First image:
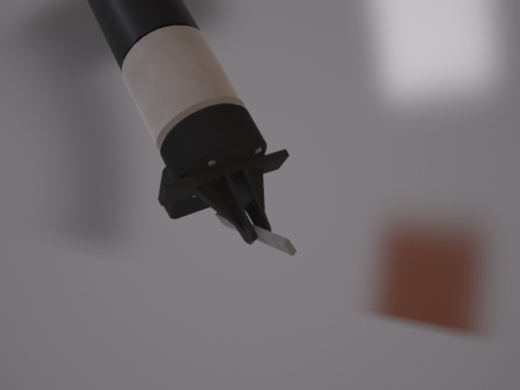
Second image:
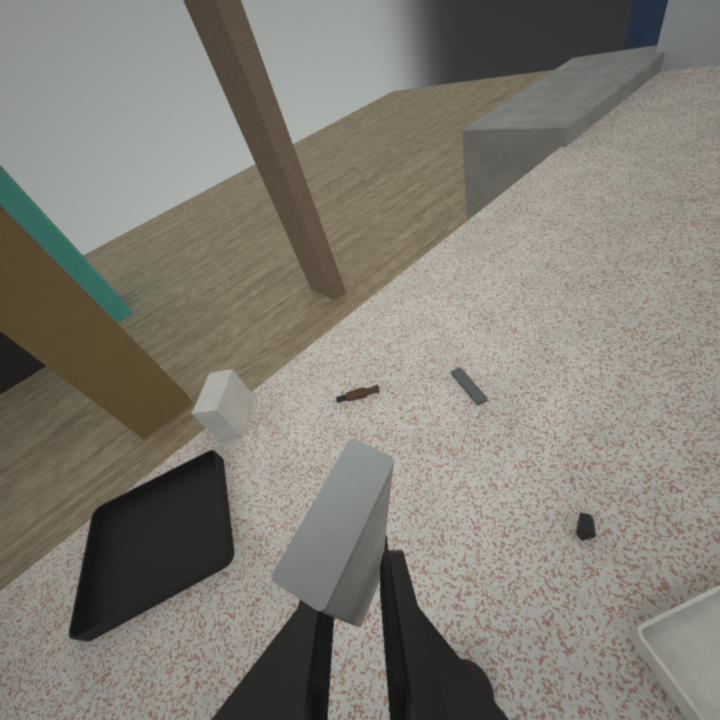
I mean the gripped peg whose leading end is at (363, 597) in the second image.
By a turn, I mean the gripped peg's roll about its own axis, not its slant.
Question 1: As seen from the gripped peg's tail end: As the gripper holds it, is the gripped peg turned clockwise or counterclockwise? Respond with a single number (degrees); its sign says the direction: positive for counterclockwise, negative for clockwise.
-28
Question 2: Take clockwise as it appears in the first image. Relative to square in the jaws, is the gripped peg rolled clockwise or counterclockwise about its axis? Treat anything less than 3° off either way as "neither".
counterclockwise
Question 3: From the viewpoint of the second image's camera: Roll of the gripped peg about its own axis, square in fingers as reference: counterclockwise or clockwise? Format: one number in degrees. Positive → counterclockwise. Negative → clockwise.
-28
